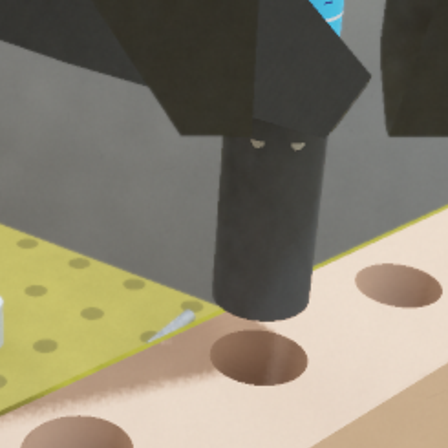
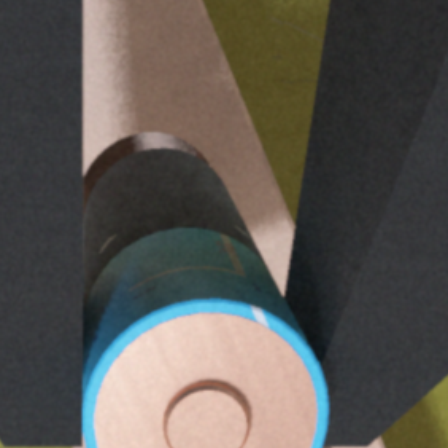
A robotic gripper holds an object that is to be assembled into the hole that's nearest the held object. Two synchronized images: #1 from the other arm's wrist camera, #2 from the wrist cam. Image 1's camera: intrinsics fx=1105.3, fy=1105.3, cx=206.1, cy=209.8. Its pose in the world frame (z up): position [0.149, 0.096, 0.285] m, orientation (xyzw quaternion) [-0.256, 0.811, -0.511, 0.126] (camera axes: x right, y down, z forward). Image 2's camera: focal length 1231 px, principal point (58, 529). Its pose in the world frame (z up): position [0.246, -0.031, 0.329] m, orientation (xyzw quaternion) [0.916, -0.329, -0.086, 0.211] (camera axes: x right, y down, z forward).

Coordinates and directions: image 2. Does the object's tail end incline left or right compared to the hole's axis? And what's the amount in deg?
0 deg
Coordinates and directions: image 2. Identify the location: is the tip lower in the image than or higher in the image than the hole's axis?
higher
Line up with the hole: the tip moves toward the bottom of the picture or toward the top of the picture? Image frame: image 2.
down
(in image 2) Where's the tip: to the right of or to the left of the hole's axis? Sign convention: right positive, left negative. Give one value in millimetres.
+0.5
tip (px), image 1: (260, 296)
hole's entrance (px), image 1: (258, 356)
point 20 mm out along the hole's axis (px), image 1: (267, 266)
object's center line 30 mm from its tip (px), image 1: (273, 149)
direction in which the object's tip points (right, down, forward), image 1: [-0.06, 0.89, 0.45]
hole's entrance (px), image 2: (149, 207)
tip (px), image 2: (158, 225)
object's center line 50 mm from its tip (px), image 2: (190, 356)
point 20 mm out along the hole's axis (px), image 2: (156, 243)
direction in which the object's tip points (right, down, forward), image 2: [0.02, -0.44, 0.90]
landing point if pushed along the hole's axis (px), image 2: (153, 202)
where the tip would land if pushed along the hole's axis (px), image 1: (254, 355)
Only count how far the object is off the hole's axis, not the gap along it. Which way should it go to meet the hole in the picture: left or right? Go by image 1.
Right
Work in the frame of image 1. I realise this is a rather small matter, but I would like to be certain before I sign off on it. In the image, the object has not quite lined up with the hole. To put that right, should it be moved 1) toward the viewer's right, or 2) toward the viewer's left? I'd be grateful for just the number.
1
